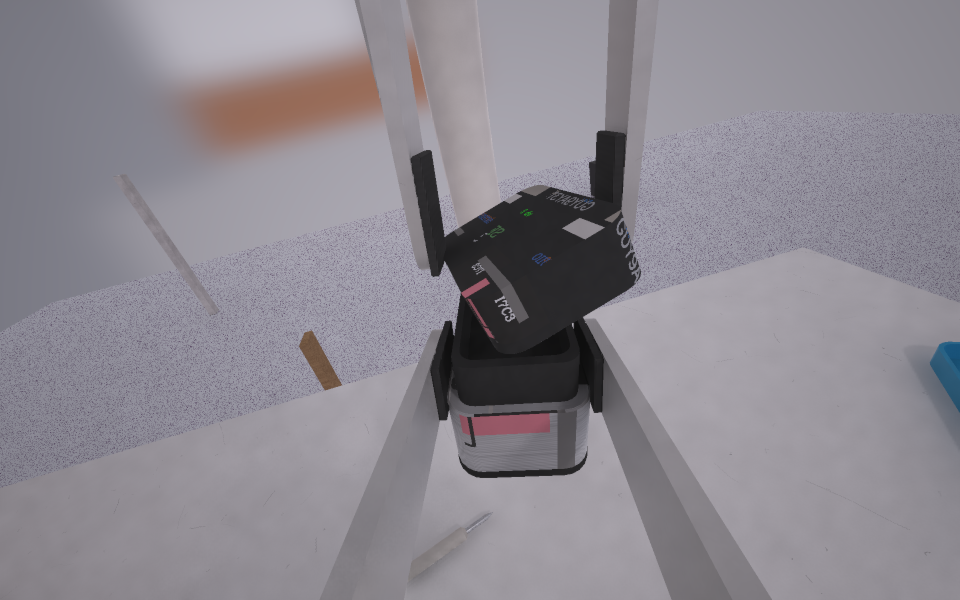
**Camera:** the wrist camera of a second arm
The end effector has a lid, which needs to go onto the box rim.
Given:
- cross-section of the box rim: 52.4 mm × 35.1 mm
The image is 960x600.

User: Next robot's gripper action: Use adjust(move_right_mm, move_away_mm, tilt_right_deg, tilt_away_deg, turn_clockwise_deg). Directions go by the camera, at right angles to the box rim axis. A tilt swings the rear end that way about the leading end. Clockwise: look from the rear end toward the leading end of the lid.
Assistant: adjust(-7.5, 3.5, 21, 0, 17)
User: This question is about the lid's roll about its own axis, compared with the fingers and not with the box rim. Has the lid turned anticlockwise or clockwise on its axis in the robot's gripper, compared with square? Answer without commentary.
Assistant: anticlockwise
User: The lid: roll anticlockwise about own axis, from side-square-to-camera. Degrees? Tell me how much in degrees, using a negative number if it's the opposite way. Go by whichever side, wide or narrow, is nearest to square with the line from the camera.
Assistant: +10
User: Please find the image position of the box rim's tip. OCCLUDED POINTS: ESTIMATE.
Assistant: (511, 310)
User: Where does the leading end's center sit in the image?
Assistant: (533, 278)
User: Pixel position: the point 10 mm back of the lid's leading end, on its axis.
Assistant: (519, 249)
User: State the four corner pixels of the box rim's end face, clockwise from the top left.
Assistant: (463, 277), (554, 269), (583, 361), (449, 369)
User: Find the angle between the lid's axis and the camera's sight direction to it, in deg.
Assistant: 63
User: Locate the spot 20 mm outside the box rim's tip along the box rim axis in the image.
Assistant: (506, 253)
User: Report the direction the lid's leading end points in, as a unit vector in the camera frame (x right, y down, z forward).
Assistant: [0.46, 0.77, 0.45]
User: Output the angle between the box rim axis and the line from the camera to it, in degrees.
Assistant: 57
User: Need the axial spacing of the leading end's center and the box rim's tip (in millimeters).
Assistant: 13.3
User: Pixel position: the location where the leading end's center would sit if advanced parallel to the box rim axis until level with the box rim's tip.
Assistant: (535, 315)
